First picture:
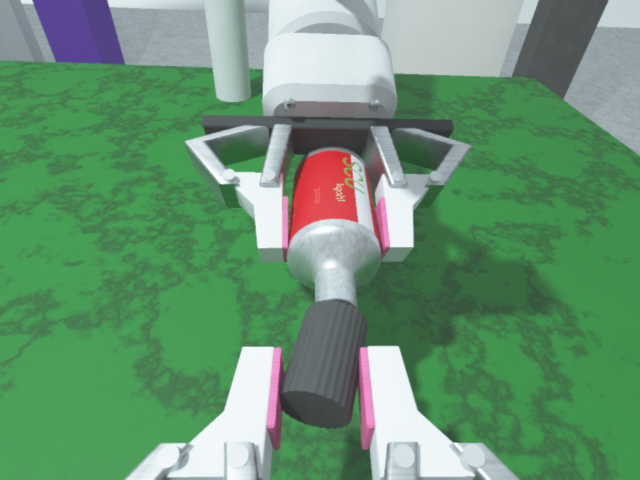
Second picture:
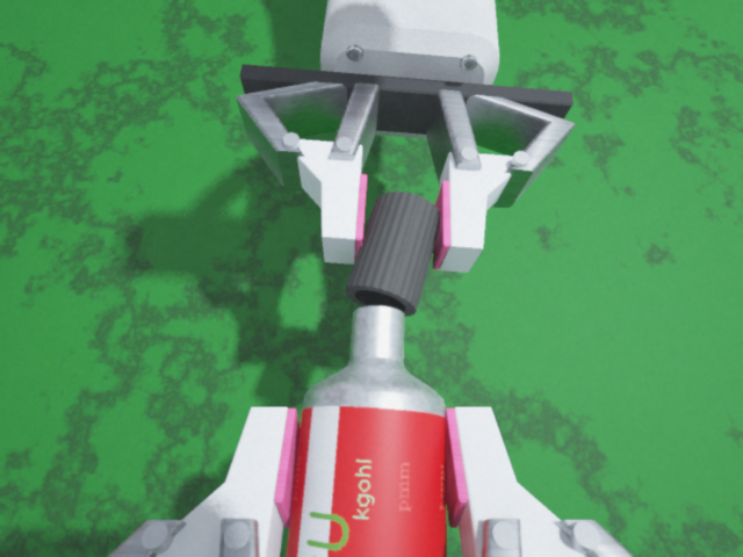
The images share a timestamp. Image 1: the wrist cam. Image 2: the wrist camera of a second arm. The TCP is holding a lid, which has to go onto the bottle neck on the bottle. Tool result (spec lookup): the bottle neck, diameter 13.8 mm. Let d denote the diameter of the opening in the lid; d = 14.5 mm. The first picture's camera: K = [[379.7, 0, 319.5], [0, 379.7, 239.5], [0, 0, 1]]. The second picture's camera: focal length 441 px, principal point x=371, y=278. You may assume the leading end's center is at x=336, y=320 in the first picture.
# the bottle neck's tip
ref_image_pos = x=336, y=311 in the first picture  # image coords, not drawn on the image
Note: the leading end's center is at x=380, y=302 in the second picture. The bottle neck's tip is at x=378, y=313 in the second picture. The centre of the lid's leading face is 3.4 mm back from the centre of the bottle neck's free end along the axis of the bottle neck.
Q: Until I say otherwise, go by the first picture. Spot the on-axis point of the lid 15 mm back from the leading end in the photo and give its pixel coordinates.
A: x=325, y=362

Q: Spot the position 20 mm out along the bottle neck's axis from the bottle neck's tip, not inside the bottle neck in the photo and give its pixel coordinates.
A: x=338, y=369

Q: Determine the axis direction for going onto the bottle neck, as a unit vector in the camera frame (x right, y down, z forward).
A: [0.00, -0.69, 0.73]

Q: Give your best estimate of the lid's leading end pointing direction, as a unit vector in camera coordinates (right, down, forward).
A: [0.23, -0.65, 0.72]

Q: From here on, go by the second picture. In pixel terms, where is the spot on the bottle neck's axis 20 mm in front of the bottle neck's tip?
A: x=382, y=246

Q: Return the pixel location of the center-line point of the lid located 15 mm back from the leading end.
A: x=395, y=253

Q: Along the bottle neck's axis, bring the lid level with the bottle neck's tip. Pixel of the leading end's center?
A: x=379, y=313

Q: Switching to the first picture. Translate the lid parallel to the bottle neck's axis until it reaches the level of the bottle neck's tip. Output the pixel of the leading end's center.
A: x=335, y=311

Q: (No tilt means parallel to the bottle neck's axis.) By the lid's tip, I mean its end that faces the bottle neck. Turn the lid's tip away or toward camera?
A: toward

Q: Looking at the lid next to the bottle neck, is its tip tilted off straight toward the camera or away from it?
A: Its tip is tilted off away from the camera.

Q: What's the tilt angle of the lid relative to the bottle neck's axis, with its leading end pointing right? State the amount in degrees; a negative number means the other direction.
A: +13.5

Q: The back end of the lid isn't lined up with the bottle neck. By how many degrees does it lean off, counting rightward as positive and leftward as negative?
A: -13.5°
